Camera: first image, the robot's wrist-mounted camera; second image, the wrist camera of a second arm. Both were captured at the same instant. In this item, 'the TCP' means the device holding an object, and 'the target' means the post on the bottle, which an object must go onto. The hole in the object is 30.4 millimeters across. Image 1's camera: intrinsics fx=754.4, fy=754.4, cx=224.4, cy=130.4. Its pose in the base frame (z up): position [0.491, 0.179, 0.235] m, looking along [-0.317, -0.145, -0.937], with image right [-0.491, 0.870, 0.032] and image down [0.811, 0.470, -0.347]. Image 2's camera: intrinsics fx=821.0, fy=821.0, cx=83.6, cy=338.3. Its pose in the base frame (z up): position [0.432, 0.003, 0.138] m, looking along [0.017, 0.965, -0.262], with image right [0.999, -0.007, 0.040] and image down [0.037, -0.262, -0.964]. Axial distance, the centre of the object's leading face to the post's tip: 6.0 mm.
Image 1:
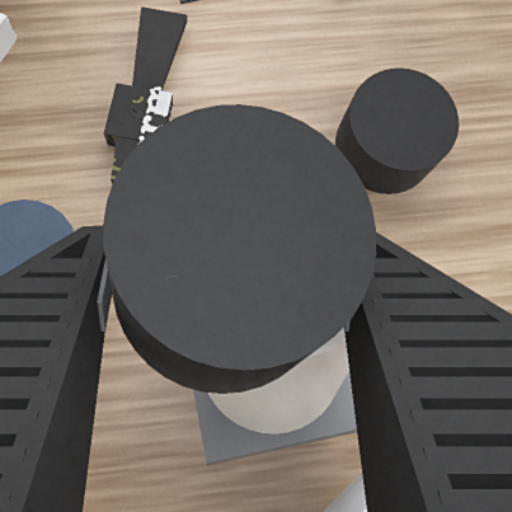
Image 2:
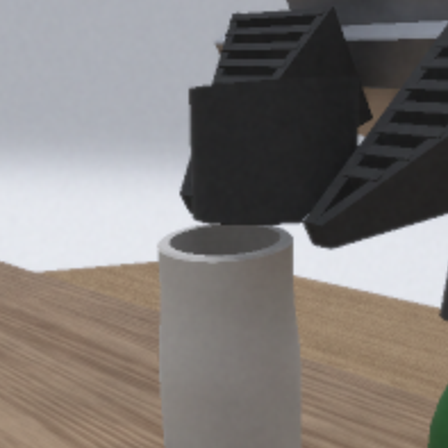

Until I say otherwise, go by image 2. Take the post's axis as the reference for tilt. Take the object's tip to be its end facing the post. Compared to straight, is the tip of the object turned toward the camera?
Yes
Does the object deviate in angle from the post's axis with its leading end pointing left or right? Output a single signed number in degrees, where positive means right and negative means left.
-1
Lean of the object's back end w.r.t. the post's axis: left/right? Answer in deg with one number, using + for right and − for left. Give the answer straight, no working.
1
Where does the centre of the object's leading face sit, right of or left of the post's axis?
right
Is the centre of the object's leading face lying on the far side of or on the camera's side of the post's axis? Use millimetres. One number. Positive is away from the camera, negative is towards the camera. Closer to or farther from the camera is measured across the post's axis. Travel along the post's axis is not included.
-5.3
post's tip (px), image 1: [287, 265]
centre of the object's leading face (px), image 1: [221, 279]
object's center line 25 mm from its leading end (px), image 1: [240, 230]
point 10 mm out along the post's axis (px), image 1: [292, 241]
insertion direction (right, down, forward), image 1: [0.01, 0.51, 0.86]
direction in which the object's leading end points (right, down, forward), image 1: [-0.10, 0.42, 0.90]
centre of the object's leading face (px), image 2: [272, 215]
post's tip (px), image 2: [224, 238]
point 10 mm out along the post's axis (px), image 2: [222, 193]
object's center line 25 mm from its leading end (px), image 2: [272, 89]
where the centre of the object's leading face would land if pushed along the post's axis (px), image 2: [272, 243]
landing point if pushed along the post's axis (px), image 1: [222, 292]
